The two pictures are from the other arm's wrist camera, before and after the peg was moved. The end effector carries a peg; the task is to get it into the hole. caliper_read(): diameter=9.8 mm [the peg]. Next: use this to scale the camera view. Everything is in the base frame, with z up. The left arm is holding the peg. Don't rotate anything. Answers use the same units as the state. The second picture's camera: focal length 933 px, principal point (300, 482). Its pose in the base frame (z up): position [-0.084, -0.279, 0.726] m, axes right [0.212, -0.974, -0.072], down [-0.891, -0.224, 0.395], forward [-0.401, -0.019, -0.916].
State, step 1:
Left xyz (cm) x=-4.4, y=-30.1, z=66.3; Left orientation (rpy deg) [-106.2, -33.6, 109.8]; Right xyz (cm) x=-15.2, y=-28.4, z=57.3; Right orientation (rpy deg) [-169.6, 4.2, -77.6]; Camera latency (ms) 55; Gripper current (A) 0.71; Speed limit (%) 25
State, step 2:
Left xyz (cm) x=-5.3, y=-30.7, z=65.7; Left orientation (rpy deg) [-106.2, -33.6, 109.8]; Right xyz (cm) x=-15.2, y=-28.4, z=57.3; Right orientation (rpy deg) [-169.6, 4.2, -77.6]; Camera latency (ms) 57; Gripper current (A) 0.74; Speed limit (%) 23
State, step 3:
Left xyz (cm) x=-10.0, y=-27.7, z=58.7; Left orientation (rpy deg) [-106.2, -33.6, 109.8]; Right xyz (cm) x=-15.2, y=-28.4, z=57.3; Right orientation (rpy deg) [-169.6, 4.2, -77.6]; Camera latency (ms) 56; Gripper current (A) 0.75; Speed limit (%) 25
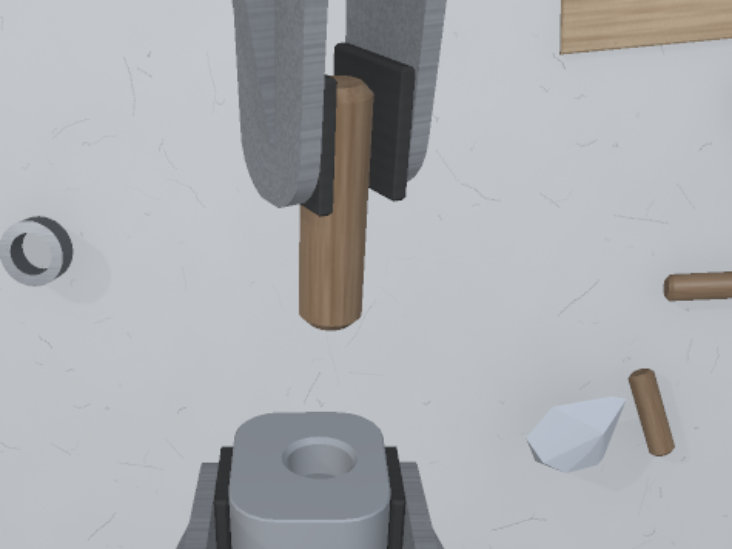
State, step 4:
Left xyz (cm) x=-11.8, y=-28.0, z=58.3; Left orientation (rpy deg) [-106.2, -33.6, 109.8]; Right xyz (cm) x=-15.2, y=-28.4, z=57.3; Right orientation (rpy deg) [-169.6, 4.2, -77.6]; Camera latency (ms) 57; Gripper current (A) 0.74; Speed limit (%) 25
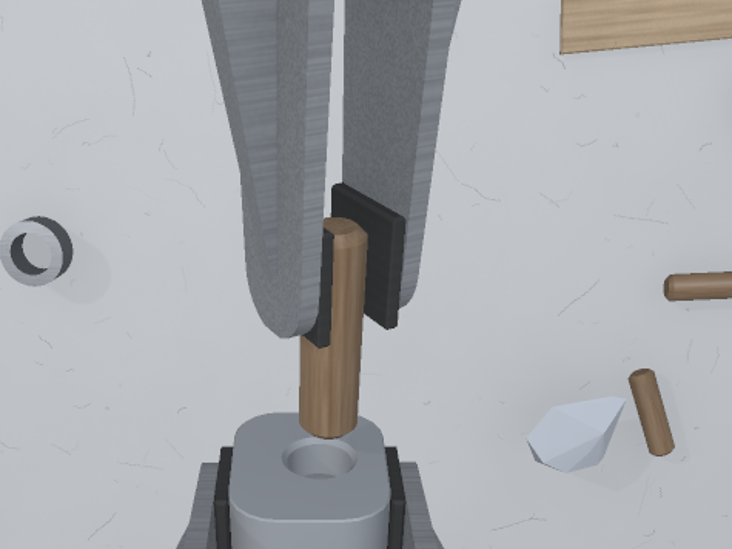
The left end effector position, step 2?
x=-5.3, y=-30.7, z=65.7
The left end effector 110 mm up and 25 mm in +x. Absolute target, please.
x=-9.3, y=-28.0, z=69.3
